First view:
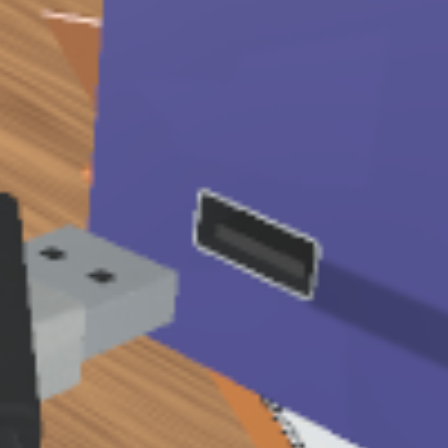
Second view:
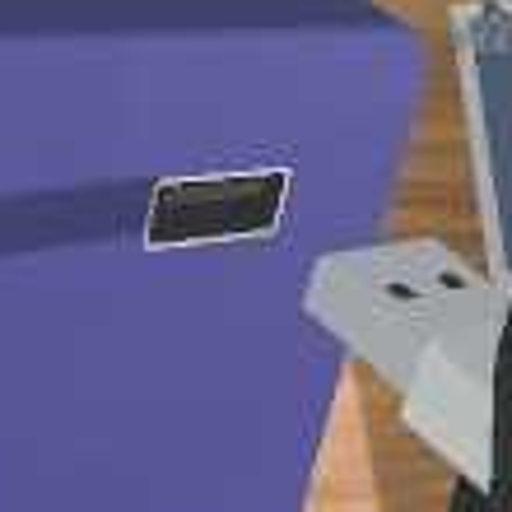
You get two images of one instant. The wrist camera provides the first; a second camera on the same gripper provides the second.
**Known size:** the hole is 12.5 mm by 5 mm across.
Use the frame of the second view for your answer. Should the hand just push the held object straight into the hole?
Not yet. Swing the held object's rear end 3 deg up in the image, pivoting on its tip. Move the held object 0.3 cm down in the image and 0.4 cm towards the camera. Then push it straight in.
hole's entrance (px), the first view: [255, 244]
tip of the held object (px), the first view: [121, 271]
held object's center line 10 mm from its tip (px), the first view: [38, 305]
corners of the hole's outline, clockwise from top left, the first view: [201, 191], [317, 244], [309, 298], [196, 243]
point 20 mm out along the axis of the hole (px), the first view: [93, 323]
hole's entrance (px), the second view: [218, 207]
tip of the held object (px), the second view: [367, 269]
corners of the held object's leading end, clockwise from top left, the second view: [315, 254], [432, 234], [416, 283], [300, 306]
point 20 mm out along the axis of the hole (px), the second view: [398, 342]
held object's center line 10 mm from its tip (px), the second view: [456, 344]
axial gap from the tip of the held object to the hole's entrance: 1.1 cm
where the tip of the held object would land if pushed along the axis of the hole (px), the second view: [267, 195]
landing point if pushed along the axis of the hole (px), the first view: [211, 229]
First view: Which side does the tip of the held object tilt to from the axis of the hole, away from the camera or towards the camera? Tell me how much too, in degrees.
3 deg away
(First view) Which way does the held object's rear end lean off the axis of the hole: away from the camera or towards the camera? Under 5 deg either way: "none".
none
